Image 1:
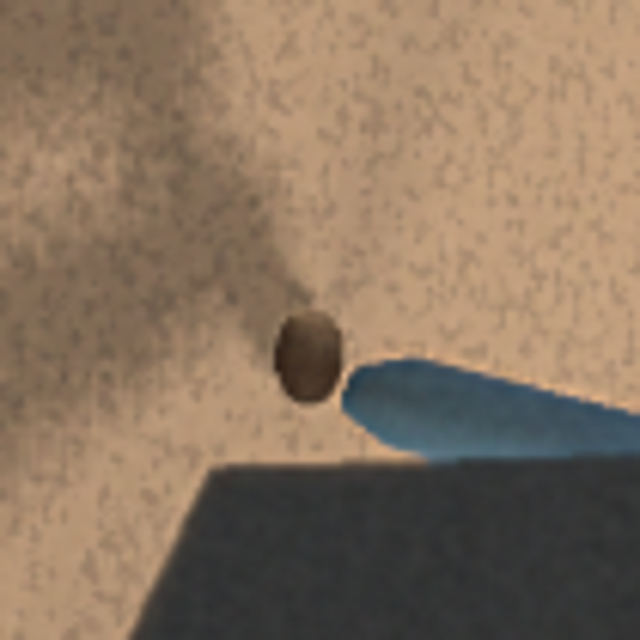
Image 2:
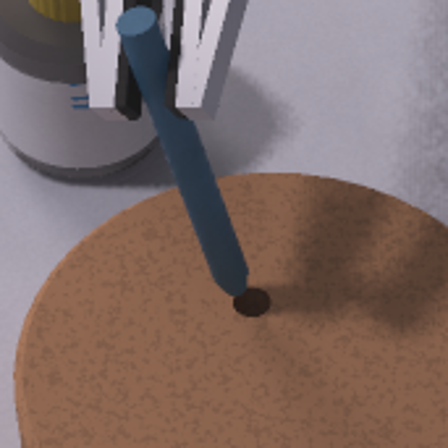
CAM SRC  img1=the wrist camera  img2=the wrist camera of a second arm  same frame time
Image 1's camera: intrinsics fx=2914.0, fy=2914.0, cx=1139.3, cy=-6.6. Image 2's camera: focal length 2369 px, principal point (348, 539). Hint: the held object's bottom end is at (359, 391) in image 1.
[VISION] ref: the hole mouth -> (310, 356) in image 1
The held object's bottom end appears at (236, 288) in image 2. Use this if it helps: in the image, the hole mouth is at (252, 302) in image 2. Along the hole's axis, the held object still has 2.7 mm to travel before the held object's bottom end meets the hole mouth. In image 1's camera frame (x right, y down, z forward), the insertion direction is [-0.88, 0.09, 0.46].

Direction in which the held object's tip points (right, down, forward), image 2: [0.21, 0.58, 0.79]
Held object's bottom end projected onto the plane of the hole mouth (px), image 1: (323, 392)

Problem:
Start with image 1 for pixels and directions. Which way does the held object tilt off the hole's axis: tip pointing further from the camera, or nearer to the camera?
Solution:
Nearer

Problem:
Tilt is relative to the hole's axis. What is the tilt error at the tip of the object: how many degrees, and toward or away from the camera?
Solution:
6° toward the camera

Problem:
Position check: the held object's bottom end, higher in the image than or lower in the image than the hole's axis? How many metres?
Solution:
0.0020 m lower

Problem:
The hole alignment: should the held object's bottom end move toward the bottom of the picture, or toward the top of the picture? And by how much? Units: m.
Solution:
0.0020 m up

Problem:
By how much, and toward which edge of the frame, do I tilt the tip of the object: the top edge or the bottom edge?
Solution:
13° toward the bottom edge
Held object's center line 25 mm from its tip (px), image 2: (189, 164)
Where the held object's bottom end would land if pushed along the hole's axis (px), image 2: (236, 299)

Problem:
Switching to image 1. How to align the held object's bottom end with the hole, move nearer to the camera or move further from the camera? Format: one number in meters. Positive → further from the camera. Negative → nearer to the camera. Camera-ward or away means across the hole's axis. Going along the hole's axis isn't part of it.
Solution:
-0.0010

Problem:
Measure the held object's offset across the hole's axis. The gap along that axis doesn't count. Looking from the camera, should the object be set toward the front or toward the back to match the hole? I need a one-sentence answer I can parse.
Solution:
It should be set toward the front.
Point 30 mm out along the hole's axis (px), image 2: (251, 161)
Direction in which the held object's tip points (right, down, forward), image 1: [-0.91, -0.16, 0.39]

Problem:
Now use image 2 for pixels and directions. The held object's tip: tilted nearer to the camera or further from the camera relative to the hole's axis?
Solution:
Nearer

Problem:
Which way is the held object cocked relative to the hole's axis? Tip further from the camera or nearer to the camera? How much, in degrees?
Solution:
4 degrees nearer
